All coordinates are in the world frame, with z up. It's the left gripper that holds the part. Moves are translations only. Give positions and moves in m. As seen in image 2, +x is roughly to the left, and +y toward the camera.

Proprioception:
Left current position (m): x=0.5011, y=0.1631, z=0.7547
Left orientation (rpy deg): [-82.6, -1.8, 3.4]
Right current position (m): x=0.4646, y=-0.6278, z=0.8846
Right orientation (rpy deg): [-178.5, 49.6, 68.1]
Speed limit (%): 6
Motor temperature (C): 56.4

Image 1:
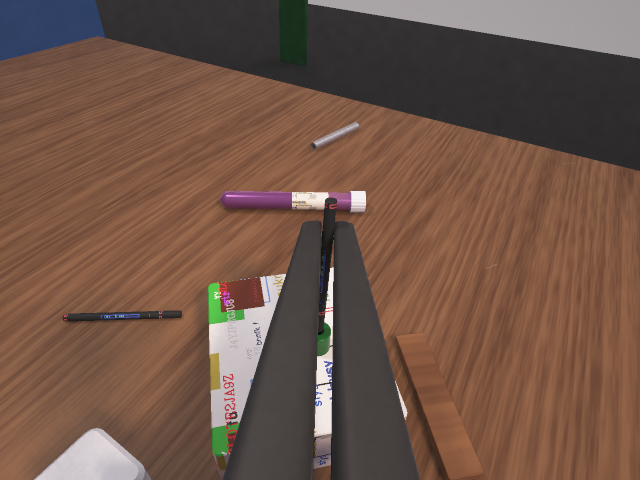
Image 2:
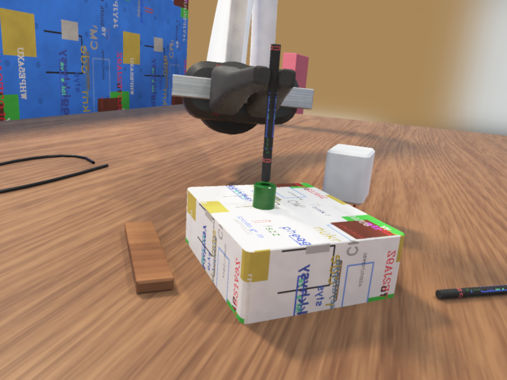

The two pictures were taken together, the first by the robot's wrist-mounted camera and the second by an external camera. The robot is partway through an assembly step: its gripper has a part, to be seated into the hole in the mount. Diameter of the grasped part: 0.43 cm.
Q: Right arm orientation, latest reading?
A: [-178.5, 49.6, 68.1]
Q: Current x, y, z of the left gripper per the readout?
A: x=0.5011, y=0.1631, z=0.7547
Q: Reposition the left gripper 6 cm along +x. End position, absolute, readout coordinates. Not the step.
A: x=0.5611, y=0.1631, z=0.7547
